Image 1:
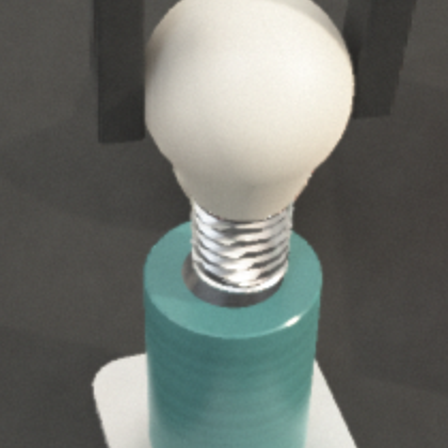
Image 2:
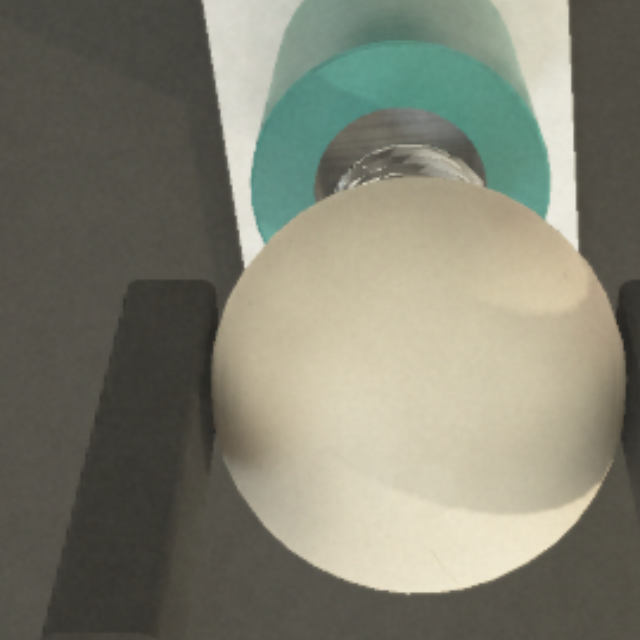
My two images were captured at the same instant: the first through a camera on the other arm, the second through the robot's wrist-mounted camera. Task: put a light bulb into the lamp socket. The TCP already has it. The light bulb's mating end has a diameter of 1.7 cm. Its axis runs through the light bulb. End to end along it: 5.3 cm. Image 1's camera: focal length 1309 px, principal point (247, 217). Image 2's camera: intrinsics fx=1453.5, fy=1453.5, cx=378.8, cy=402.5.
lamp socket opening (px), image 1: (233, 271)
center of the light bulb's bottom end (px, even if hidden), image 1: (240, 262)
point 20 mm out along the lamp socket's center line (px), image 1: (235, 183)
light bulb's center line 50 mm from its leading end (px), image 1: (248, 13)
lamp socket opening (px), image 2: (400, 191)
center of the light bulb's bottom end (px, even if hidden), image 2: (409, 219)
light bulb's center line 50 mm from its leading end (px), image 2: (421, 469)
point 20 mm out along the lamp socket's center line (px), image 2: (403, 266)
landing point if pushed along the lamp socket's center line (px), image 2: (408, 206)
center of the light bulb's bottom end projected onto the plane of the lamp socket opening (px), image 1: (239, 277)

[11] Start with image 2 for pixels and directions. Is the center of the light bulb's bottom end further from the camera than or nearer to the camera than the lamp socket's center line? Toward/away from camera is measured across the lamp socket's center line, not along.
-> further

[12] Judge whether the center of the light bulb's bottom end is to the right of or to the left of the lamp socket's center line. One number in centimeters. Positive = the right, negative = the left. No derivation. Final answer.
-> 0.07

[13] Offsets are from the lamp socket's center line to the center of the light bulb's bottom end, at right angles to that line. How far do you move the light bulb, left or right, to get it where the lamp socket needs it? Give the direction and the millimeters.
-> 0.7 mm left

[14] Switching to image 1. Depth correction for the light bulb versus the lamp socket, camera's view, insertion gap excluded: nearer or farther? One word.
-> farther
